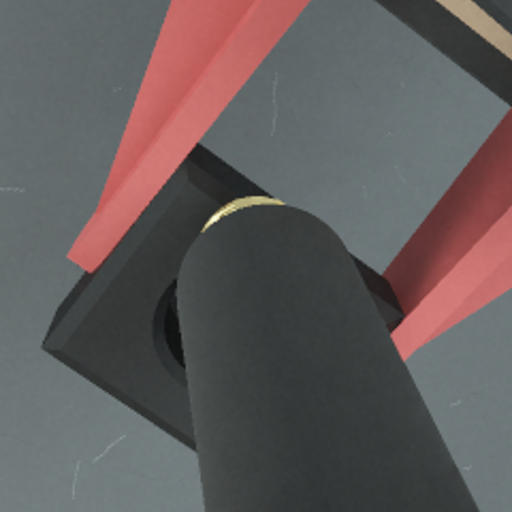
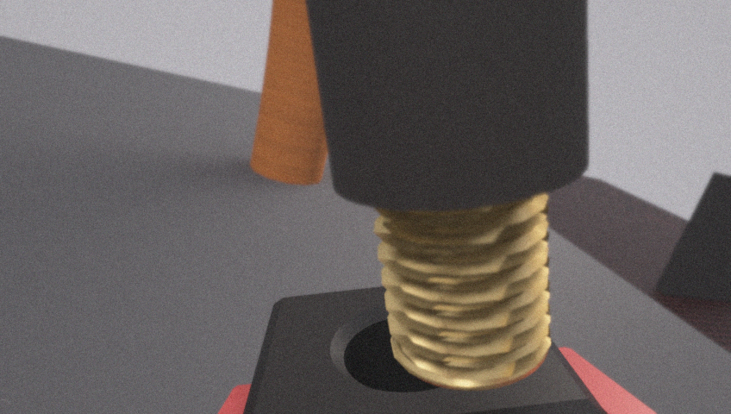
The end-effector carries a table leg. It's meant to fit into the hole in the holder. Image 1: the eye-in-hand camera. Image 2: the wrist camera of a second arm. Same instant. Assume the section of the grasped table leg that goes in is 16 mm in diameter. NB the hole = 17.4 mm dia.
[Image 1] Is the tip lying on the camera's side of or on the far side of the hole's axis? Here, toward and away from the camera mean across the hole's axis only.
camera's side

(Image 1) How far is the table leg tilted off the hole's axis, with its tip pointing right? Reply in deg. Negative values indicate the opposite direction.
-3.1

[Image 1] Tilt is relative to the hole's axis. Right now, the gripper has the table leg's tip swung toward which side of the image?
Left

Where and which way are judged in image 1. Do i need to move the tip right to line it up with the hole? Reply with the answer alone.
no
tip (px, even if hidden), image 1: (254, 251)
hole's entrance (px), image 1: (224, 329)
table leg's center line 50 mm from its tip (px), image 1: (299, 393)
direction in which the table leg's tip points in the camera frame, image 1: [-0.13, -0.18, 0.97]
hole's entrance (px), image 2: (407, 339)
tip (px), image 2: (468, 340)
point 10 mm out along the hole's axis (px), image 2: (401, 271)
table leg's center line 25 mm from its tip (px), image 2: (447, 89)
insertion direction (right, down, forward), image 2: [0.10, 0.95, 0.30]
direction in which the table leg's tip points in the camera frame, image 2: [0.14, 0.93, 0.33]
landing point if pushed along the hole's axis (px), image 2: (471, 405)
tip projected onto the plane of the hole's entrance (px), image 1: (253, 235)

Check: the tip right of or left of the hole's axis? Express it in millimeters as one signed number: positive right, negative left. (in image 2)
7.0
